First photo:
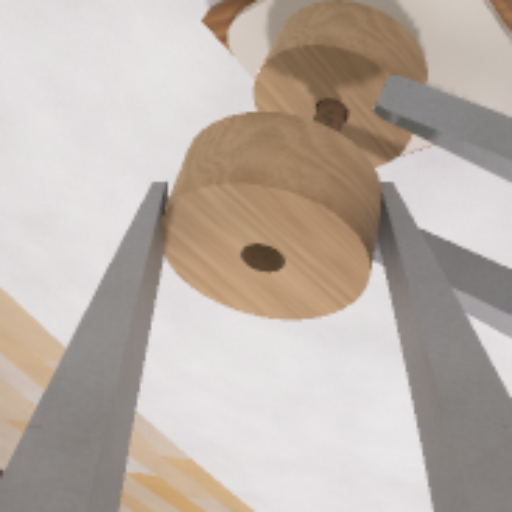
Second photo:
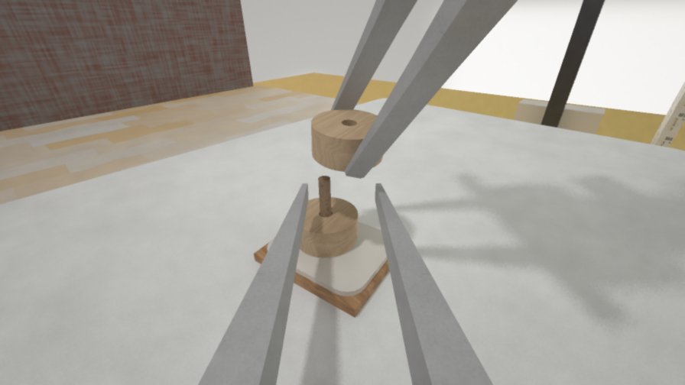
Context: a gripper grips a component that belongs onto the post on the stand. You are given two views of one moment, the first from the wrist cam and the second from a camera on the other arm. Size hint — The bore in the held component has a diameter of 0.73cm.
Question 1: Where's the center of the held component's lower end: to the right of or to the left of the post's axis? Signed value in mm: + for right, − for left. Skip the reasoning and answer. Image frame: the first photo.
-3.4
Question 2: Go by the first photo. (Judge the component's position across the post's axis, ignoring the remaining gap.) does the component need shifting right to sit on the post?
yes
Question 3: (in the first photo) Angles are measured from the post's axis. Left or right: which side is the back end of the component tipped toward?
Right
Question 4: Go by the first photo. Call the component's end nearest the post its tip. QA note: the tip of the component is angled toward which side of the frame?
Left
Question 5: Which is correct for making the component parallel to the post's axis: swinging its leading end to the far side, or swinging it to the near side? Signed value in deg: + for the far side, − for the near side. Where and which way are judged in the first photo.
-3
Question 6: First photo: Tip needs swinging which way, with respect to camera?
Toward the camera.
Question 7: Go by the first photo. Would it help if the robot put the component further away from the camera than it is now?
Yes
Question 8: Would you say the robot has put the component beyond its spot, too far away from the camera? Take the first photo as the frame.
No
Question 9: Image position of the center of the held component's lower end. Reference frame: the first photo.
(282, 185)
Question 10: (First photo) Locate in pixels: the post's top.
(302, 184)
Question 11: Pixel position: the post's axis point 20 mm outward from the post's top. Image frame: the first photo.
(270, 264)
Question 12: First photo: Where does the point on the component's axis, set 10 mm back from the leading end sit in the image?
(270, 229)
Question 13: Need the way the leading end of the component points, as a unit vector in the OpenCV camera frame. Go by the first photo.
[0.21, -0.74, 0.63]
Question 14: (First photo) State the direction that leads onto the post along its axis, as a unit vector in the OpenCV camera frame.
[0.32, -0.73, 0.60]
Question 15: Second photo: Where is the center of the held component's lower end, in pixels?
(347, 153)
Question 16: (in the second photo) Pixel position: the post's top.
(324, 178)
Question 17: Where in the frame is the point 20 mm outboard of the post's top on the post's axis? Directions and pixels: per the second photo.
(322, 140)
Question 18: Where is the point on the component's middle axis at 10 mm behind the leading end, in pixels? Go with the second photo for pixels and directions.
(348, 134)
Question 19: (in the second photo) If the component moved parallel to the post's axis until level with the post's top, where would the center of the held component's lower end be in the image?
(347, 174)
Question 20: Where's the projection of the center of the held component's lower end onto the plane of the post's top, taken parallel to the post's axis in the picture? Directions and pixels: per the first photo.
(301, 139)
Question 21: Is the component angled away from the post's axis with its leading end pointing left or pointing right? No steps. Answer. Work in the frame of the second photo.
left
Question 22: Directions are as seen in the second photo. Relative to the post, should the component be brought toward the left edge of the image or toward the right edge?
It should be brought toward the left edge.
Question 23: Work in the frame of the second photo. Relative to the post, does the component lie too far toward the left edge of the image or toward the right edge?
It lies too far toward the right edge.
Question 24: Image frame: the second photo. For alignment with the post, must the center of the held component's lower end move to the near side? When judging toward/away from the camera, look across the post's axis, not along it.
yes
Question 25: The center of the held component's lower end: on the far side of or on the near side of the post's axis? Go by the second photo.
far side
